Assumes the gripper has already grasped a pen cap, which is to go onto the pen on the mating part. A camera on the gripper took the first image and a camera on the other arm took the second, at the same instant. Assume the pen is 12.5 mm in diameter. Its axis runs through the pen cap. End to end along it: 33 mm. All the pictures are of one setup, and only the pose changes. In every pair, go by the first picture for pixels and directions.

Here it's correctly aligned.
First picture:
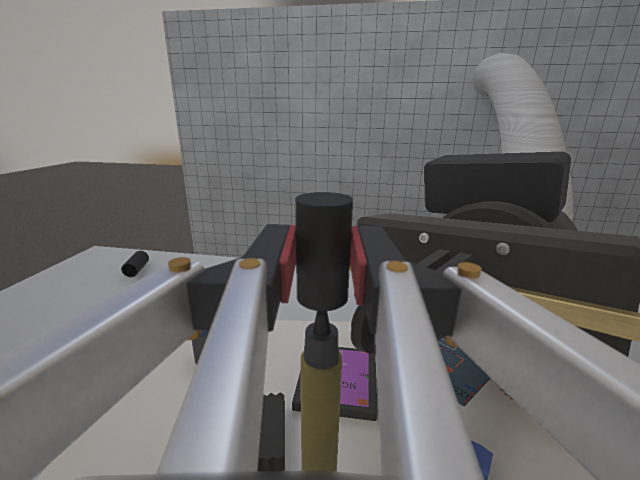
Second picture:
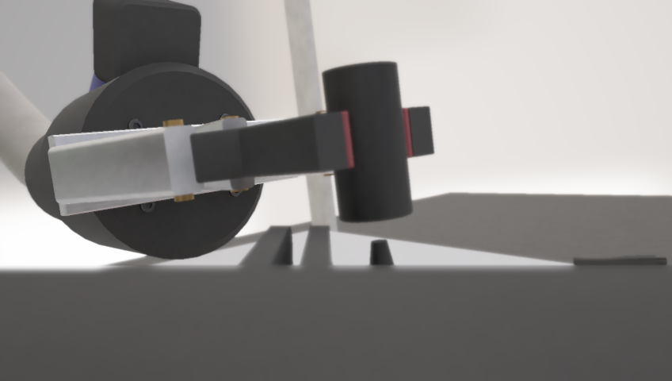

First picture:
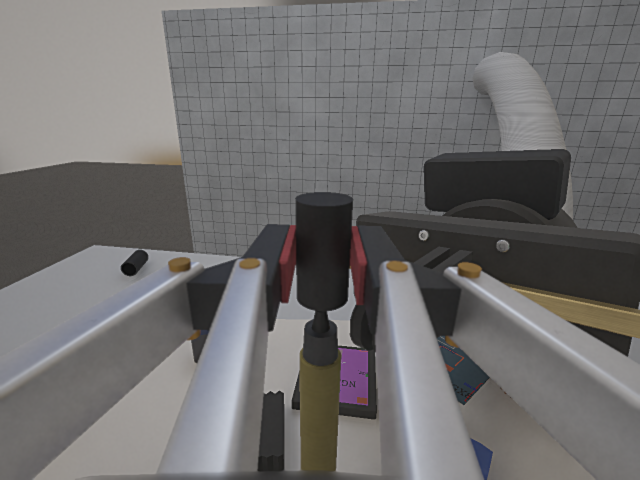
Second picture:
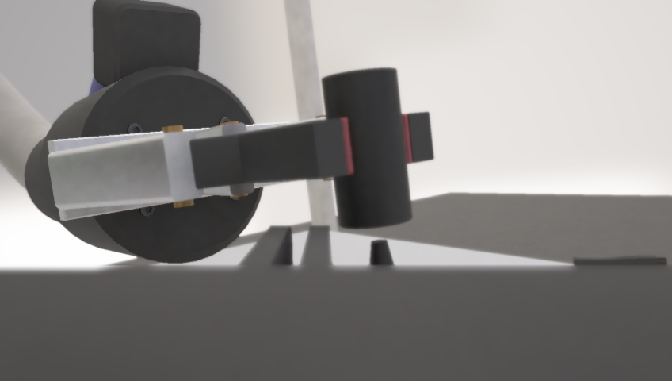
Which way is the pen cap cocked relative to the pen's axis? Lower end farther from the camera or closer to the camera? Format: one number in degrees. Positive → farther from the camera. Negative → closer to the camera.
0

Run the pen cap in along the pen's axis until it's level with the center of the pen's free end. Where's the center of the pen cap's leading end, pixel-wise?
[322, 309]

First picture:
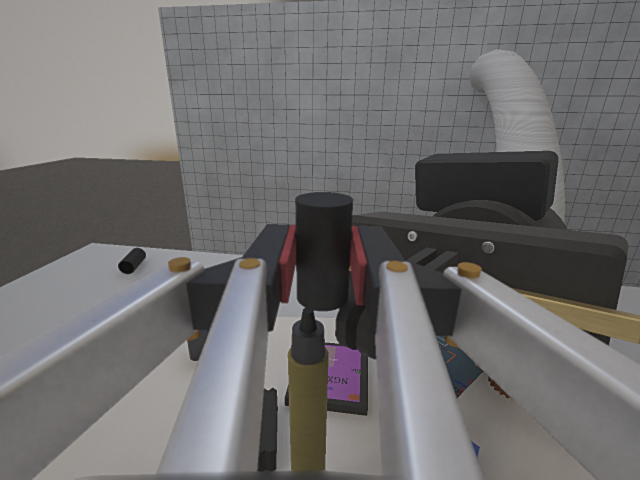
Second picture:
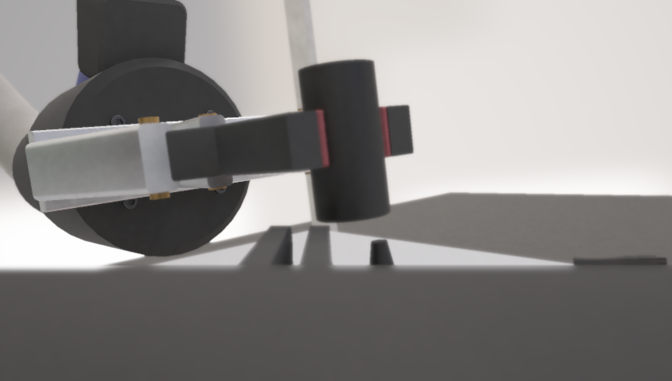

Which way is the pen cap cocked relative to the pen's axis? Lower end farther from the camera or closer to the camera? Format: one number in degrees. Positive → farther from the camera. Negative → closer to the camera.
0

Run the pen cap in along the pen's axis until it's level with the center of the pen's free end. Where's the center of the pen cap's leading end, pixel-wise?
[322, 314]

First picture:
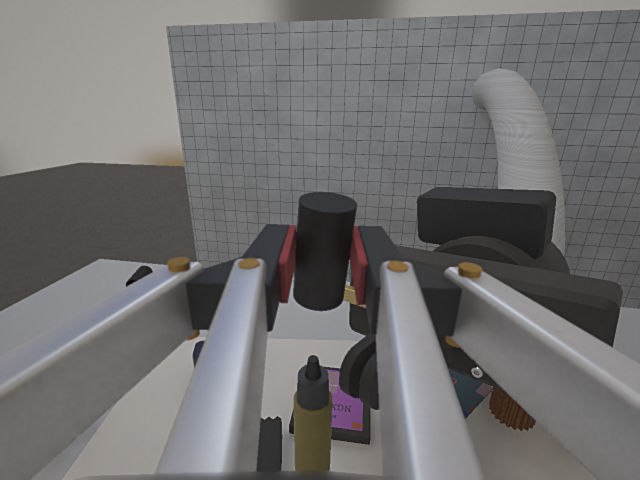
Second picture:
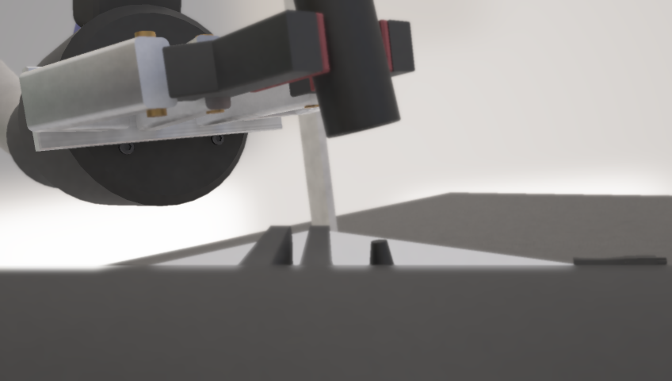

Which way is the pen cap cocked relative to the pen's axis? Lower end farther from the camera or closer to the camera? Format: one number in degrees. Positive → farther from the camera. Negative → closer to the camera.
5

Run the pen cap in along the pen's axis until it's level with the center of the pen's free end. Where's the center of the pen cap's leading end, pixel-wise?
[317, 357]
